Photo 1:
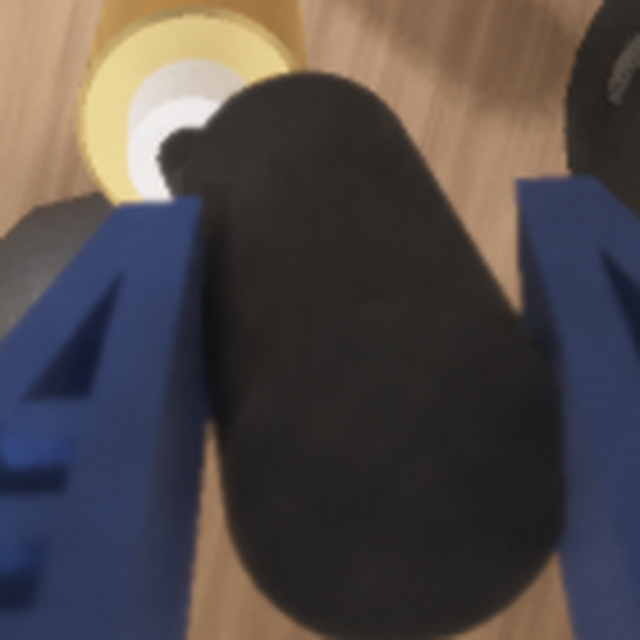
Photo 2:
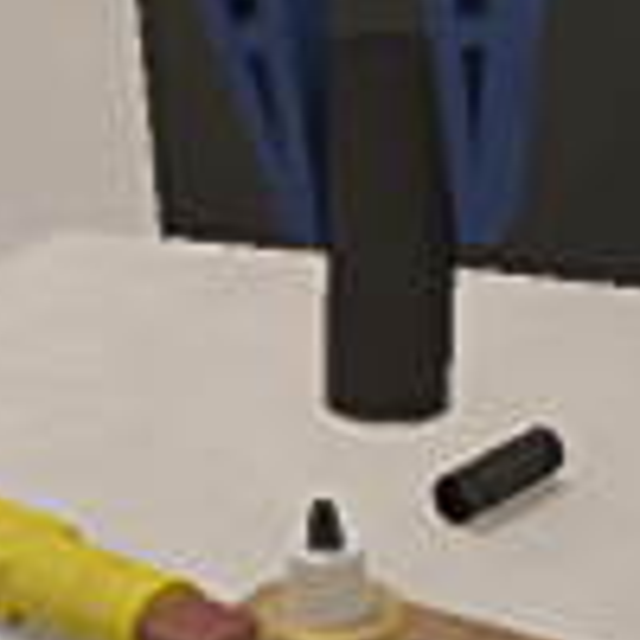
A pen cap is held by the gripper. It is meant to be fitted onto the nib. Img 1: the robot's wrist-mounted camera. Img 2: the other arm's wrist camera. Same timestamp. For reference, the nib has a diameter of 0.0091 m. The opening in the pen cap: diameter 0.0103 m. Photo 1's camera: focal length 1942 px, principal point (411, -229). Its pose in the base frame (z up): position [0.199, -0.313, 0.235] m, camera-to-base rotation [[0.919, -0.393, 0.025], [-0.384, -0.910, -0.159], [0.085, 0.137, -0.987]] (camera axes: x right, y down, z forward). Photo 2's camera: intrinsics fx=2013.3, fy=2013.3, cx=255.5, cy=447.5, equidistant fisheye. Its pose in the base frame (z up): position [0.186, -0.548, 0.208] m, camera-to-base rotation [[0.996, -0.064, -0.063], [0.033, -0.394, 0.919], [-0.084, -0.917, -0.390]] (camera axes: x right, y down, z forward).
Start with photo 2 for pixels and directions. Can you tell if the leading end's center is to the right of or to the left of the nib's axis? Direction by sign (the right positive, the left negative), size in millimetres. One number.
7.6

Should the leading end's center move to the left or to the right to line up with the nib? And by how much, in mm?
7.6 mm left

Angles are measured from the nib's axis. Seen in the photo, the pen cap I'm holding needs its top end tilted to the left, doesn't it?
Yes

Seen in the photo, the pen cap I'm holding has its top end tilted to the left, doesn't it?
No

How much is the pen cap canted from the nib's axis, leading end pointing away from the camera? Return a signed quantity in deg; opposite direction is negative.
-1.9

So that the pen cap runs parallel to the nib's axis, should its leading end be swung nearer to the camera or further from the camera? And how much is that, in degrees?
1.9° further

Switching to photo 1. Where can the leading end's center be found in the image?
(301, 186)

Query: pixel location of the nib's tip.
(189, 185)

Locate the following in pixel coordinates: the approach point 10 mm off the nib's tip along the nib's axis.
(184, 245)

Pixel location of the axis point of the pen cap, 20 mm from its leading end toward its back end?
(343, 305)

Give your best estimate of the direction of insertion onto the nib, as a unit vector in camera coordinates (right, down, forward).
[-0.09, -0.14, 0.99]

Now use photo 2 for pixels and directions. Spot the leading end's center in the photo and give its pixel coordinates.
(386, 405)

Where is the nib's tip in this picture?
(322, 504)

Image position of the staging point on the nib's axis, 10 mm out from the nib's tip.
(315, 418)

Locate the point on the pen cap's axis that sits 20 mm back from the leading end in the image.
(392, 222)

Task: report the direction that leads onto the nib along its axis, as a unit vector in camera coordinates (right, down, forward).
[0.08, 0.92, 0.39]

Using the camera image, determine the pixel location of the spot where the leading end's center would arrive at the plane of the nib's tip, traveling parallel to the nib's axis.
(392, 497)

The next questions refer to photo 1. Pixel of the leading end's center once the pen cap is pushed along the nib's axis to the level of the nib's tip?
(296, 127)
